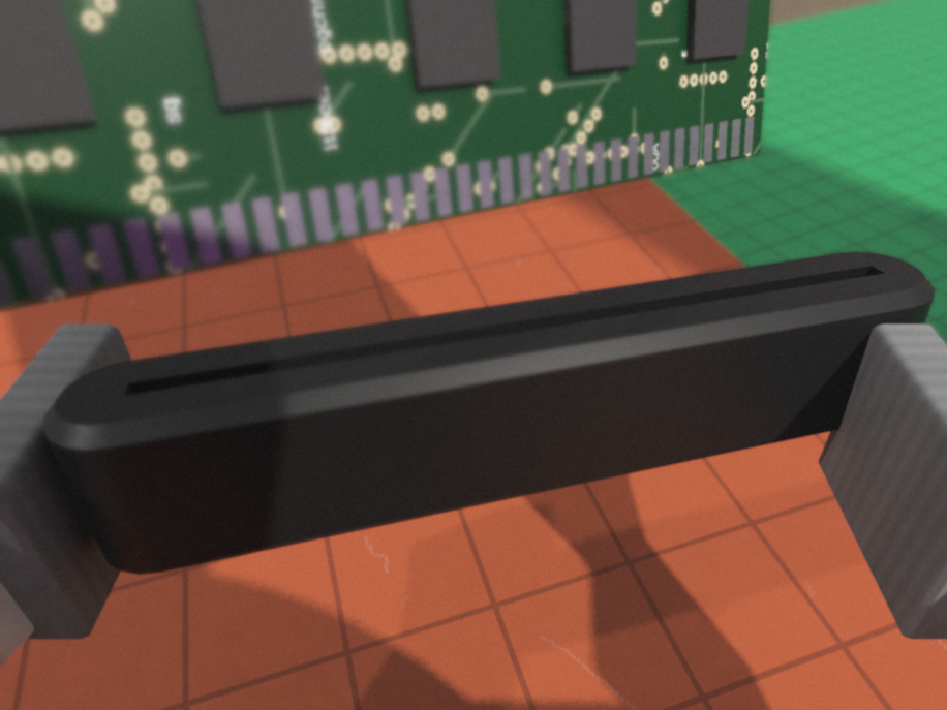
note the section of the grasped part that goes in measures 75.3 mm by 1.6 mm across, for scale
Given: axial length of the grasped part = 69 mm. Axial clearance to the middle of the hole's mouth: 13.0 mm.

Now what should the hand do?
Swing the grasped part's tail end 3° to the right and 9° nearer to the camera, pivoting on its leading end. Turn it 18° clockwise, as seen from its tail end. Move the grasped part 8.6 mm to the right and 5.4 mm further from the camera. Then push it straight in.

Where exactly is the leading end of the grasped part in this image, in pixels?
(444, 218)

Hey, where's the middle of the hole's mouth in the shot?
(544, 322)

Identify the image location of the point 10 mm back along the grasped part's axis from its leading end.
(430, 85)

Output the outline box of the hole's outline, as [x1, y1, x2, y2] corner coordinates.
[139, 267, 875, 393]

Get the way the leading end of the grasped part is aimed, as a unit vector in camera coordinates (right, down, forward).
[0.08, 0.91, 0.40]

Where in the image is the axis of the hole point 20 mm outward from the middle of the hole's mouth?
(547, 108)

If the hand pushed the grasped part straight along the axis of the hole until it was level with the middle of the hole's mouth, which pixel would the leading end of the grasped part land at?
(454, 354)

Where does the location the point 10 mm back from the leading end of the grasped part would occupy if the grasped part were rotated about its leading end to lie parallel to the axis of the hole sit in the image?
(435, 87)
